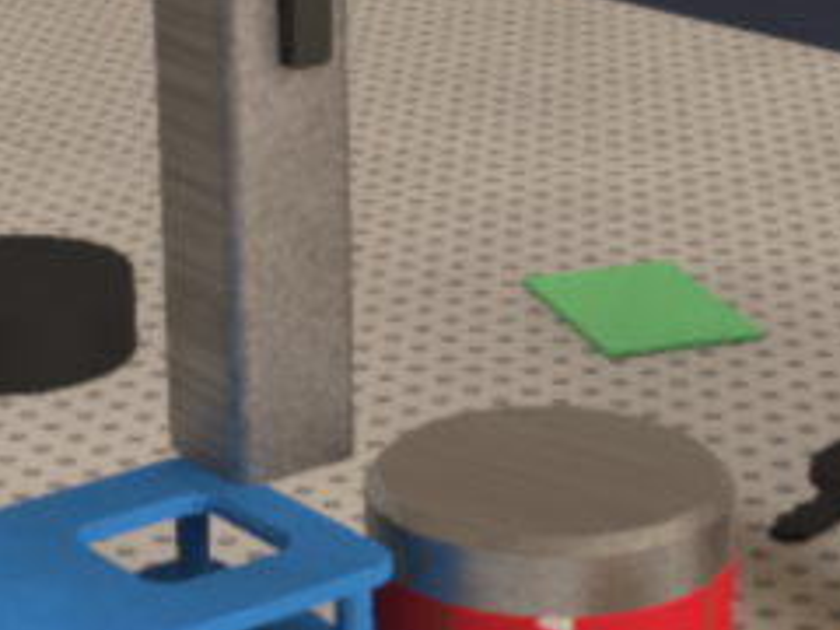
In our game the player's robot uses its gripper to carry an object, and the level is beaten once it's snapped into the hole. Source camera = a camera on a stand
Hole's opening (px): (183, 537)
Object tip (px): (261, 449)
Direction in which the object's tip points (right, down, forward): [0.05, 0.95, 0.31]
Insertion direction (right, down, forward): [0.05, 0.95, 0.31]
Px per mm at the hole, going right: 7.3
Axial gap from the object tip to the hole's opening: 0.000 m
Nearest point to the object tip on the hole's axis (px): (183, 536)
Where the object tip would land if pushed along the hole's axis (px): (261, 450)

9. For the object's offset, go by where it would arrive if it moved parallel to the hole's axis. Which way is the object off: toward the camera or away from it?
Away from the camera, 30 mm.

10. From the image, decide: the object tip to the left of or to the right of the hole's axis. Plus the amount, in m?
0.011 m right

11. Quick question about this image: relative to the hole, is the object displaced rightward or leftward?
It's displaced rightward.

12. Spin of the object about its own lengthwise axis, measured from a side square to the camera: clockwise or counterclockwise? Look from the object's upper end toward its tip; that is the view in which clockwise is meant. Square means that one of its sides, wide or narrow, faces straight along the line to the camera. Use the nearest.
Counterclockwise
